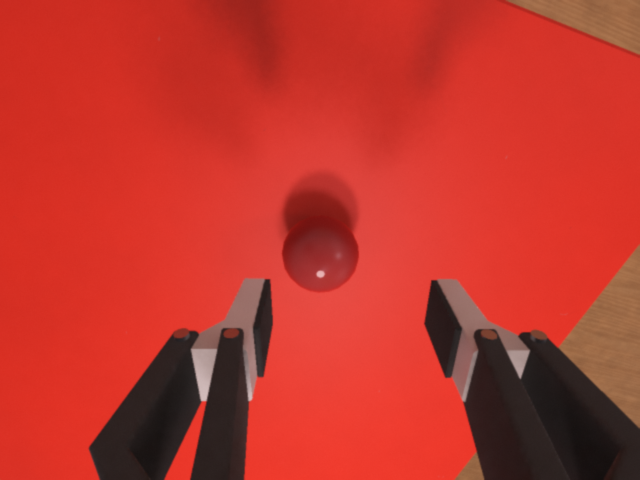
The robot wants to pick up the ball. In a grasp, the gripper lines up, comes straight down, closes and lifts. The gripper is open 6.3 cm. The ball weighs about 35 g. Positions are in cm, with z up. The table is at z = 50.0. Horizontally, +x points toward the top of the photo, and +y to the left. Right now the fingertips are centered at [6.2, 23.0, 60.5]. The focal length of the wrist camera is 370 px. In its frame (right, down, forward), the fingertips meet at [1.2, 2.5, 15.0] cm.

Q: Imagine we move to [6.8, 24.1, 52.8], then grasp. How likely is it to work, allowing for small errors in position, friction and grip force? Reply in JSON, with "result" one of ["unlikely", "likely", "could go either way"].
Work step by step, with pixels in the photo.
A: Open fingertips: [267, 214] and [375, 215]
Their height above the table: 2.8 cm
Way in: clear.
The fingers overlap it by 1.2 cm from their tips.
They only catch its edge, so the first finger pushes it aside.
Answer: {"result": "unlikely"}
